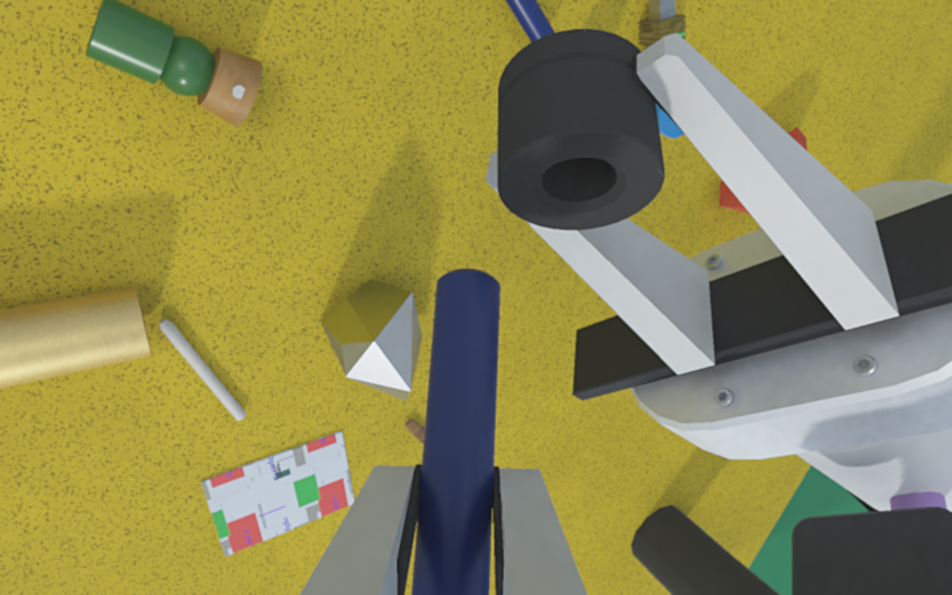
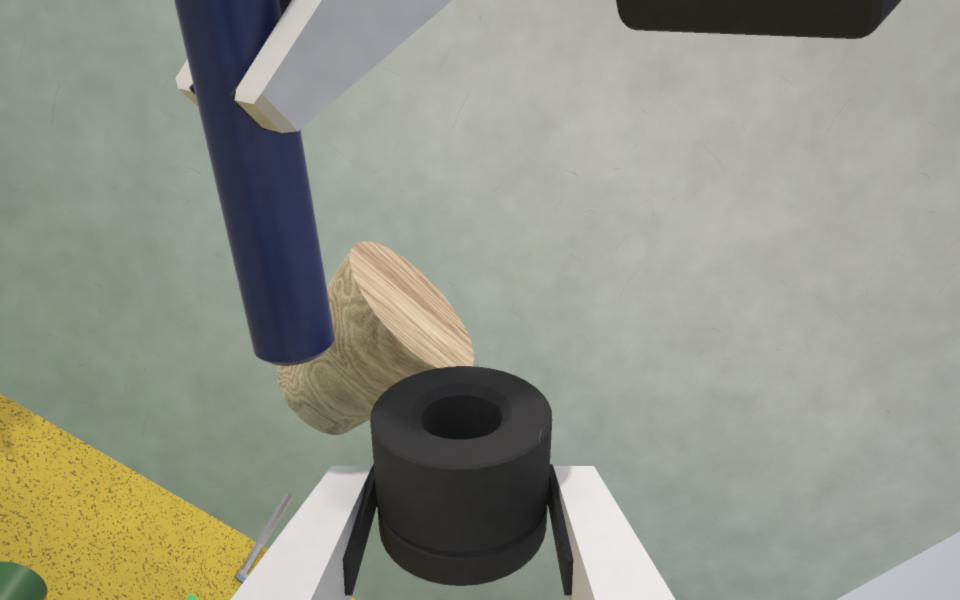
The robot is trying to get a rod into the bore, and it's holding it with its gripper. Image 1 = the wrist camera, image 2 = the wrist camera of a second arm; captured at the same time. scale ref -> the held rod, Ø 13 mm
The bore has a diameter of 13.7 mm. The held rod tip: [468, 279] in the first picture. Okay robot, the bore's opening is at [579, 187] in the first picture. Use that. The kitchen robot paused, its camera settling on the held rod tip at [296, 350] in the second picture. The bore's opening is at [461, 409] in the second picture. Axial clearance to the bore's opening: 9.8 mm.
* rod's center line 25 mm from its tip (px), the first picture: [461, 400]
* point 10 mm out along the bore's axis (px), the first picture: [582, 233]
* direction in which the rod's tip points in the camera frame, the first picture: [0.05, -0.91, 0.40]
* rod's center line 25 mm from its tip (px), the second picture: [267, 202]
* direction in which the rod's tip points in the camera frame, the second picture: [0.05, 0.91, 0.41]
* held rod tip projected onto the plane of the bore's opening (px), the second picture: [302, 401]
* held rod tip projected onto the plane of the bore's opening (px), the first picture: [470, 238]

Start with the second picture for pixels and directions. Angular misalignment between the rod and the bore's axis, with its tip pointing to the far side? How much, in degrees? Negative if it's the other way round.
+0.1

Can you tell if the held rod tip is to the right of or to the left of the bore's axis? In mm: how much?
26 mm left

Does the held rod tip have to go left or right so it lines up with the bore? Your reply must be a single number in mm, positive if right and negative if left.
+26

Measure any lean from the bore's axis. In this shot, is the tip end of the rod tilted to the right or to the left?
It's tilted to the right.

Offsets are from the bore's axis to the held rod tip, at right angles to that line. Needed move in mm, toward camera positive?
7 mm

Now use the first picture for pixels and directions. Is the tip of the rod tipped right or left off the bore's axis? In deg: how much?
1.8° right

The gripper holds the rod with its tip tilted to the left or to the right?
The tip is tilted to the right.
